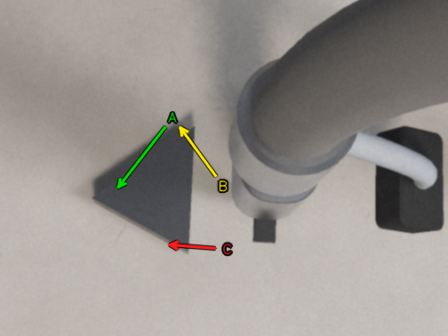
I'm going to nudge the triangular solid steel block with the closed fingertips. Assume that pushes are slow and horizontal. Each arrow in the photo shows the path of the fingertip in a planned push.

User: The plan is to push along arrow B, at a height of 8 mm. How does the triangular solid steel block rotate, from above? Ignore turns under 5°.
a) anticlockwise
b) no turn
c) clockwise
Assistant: a
